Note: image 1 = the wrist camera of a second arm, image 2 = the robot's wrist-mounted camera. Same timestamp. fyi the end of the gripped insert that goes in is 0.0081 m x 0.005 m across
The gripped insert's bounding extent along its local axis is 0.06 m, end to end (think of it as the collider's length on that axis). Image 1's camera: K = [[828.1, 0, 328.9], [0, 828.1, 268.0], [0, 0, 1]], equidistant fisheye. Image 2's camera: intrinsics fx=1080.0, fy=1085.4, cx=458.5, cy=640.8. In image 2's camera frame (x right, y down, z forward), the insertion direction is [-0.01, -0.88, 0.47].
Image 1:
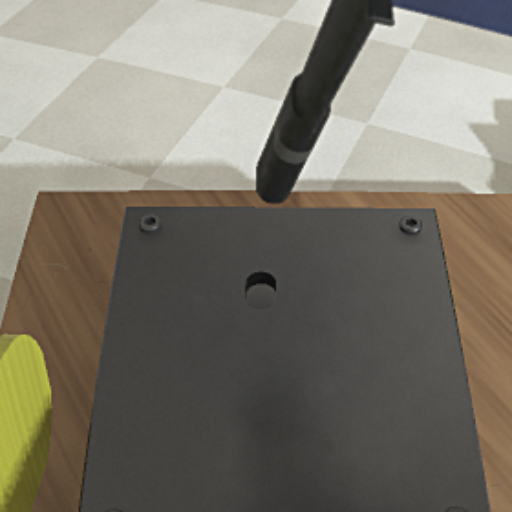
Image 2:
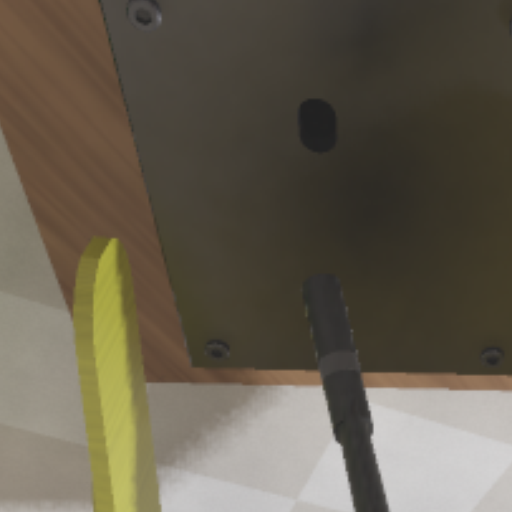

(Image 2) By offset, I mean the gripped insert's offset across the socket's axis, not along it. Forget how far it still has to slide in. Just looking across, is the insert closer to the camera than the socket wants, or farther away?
farther away
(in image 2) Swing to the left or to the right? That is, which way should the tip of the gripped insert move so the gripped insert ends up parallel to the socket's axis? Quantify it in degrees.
15.6 degrees right
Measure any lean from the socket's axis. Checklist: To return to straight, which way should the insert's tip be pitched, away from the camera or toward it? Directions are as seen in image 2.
The tip should be pitched 14.0° away from the camera.
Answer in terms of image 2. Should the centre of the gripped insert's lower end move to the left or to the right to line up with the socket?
Left
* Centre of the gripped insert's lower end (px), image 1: (272, 181)
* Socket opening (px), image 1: (260, 289)
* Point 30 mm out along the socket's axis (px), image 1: (260, 150)
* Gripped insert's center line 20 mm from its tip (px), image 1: (312, 95)
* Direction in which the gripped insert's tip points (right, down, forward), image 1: [-0.30, 0.44, 0.85]
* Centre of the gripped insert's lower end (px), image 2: (321, 290)
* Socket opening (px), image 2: (317, 126)
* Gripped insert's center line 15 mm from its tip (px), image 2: (345, 397)
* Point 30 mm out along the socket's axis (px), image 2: (304, 286)
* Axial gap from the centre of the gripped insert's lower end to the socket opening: 27.2 mm
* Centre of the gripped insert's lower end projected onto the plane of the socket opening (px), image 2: (331, 147)
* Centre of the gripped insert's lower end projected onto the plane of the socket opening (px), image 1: (271, 305)
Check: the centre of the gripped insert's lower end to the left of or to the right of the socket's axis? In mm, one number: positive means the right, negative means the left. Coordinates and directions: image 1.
1.7
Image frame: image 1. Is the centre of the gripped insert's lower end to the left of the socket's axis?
No
